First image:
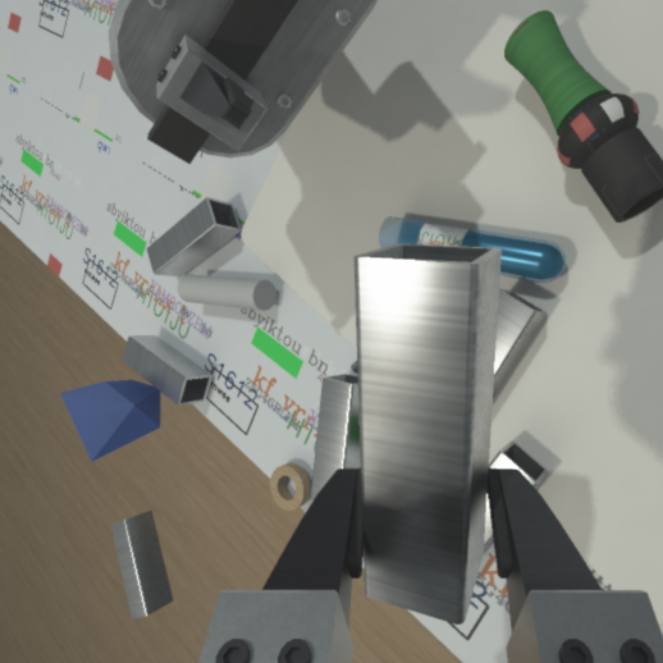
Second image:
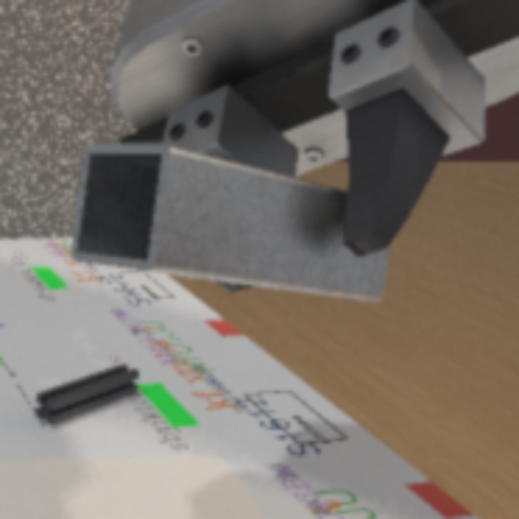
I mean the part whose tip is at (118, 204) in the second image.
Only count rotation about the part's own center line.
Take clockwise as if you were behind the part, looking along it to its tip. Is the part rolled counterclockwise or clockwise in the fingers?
counterclockwise
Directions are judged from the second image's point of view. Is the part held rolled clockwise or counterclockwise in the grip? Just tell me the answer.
clockwise
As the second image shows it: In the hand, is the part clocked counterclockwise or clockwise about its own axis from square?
clockwise
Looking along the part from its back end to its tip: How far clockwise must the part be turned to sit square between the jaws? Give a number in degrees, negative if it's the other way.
19
